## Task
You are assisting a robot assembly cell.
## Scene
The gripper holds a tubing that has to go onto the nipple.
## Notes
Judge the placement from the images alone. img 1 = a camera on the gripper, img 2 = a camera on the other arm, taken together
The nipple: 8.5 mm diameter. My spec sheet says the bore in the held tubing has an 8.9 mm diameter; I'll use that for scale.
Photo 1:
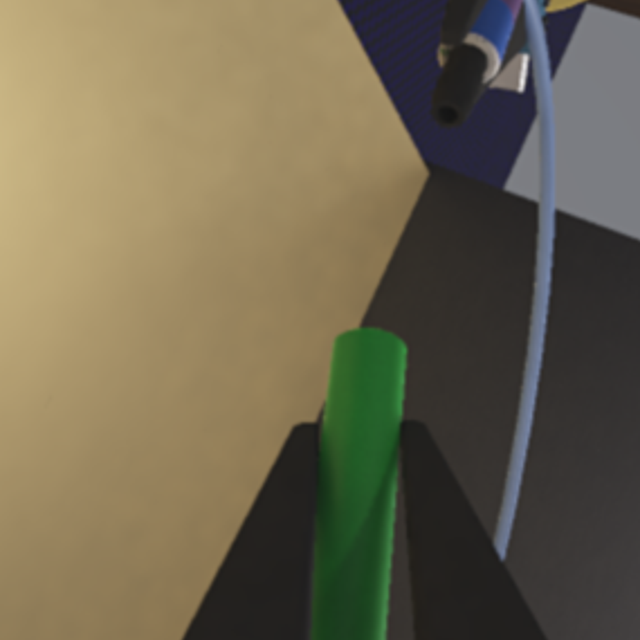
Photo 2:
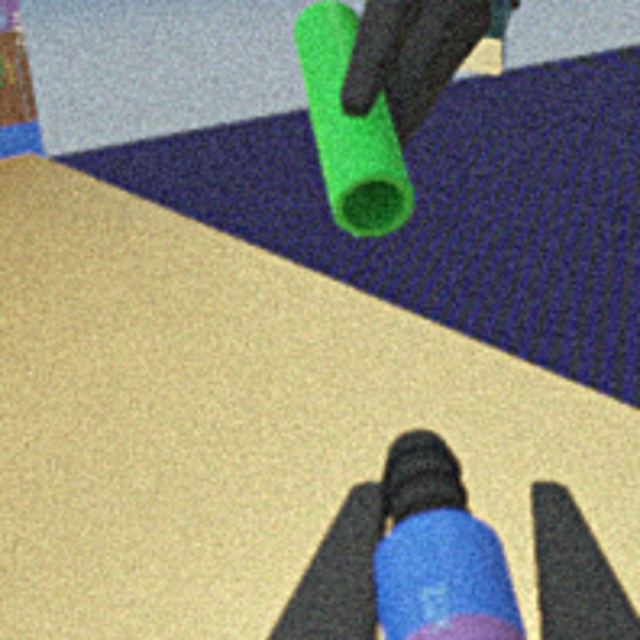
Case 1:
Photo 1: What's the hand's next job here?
Tilt the tubing's back end 12.7° left, pivoting on its leading end. Shift the tubing 2 mm left and 1 mm away from the camera. Then push it straight on.
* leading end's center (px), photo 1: (369, 346)
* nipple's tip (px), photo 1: (447, 114)
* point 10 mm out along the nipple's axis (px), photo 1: (434, 150)
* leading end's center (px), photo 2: (374, 206)
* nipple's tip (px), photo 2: (417, 454)
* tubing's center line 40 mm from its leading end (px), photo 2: (333, 53)
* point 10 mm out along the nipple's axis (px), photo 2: (406, 400)
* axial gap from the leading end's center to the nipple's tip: 56 mm
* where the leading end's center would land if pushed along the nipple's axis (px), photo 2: (424, 440)
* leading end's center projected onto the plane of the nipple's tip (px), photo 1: (456, 113)
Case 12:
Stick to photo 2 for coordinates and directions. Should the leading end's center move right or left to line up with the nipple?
left
